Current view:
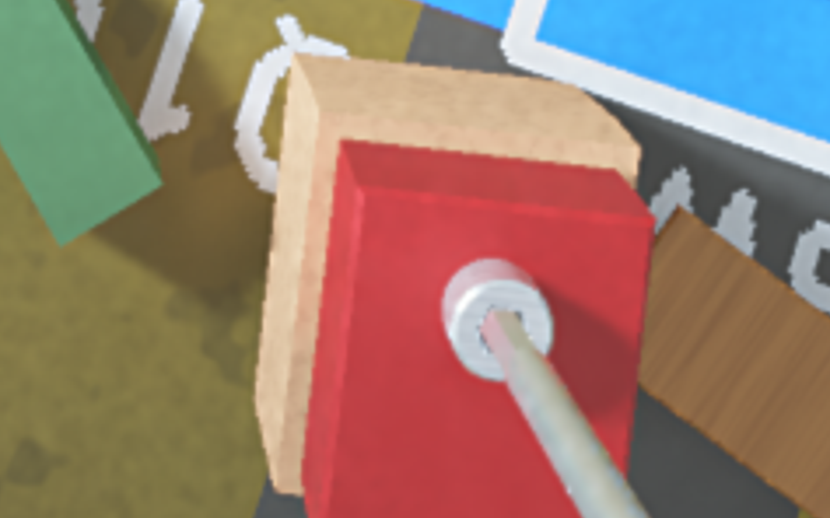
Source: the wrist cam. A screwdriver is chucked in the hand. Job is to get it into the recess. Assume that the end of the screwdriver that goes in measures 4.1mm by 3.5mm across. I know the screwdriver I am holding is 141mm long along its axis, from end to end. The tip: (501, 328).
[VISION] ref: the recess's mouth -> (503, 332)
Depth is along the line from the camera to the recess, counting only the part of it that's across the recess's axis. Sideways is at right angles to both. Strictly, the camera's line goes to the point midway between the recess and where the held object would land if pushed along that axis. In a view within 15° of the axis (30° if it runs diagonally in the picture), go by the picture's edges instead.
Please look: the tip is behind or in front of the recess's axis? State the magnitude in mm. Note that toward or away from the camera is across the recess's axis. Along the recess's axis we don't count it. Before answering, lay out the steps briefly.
Tip at (501, 328), recess at (503, 332)
Gap along the axis ≈ 8.4 mm
Pushed straight in, it lands at (484, 293)
Its miss has a component of 43.1 px toward the viewer
Scale that way ≈ 10.58 px/mm
Offset = 43.1 / 10.58 = 4.1 mm
Answer: in front, 4.1 mm
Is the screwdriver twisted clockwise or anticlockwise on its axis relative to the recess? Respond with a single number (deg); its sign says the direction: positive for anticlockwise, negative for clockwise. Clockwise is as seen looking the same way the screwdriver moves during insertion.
+7
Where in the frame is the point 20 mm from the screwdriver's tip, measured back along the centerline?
(556, 419)
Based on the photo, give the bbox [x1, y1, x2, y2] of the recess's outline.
[478, 308, 528, 356]
